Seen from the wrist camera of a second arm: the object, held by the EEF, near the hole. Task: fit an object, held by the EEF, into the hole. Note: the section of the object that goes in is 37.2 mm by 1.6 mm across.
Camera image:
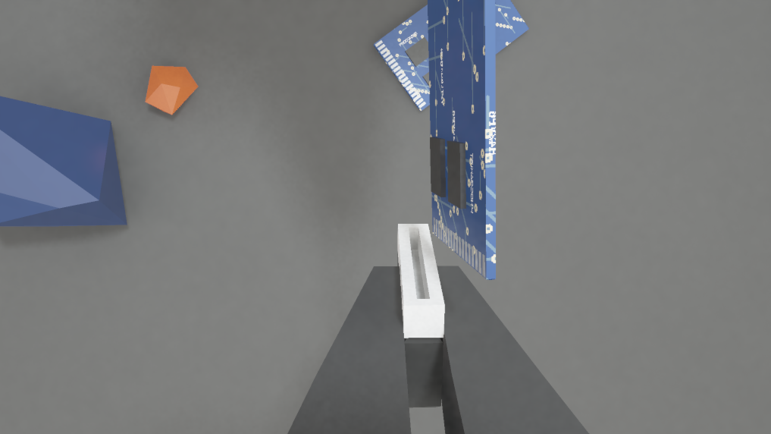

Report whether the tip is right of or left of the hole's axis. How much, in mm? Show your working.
Tip at (459, 253), hole at (417, 258)
Gap along the axis ≈ 8.3 mm
Pushed straight in, it lands at (457, 292)
Its miss has a component of 40.7 px right
Scale that way ≈ 4.82 px/mm
Offset = 40.7 / 4.82 = 8.4 mm
Answer: right, 8.4 mm
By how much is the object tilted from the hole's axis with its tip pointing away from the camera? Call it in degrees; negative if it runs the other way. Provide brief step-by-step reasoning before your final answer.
If it were straight, the object would be seen about 67° from end-on
It's seen about 76° from end-on
Its back end leans 76 - 67 = 9° away from the camera, so its tip points toward the camera
Answer: -9
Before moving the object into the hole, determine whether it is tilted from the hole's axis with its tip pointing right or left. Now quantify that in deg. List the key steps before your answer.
Tip at (459, 253)
30 mm back along its center line: (457, 93)
If it were straight, that would be at (466, 94)
The difference has a component of 8.3 px left
At about 5.65 px/mm, that's 8.3 / 5.65 = 1.5 mm
Its back end leans asin(1.5 / 30) = 3° that way, so its tip points right
Answer: right, 3°
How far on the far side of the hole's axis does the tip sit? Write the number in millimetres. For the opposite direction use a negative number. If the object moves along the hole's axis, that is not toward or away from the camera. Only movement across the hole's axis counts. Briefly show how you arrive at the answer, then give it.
Tip at (459, 253), hole at (417, 258)
Gap along the axis ≈ 8.3 mm
Pushed straight in, it lands at (457, 292)
Its miss has a component of 32.2 px toward the camera
Scale that way ≈ 2.06 px/mm
Offset = 32.2 / 2.06 = 15.6 mm
Answer: -15.6
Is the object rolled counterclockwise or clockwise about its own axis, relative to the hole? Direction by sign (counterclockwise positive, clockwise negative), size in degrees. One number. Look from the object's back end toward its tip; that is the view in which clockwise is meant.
9
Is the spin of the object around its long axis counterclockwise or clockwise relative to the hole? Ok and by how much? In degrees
counterclockwise, 9°
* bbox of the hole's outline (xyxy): [408, 227, 429, 298]
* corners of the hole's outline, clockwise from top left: (408, 227), (418, 227), (429, 298), (416, 298)
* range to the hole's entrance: 13.5 cm
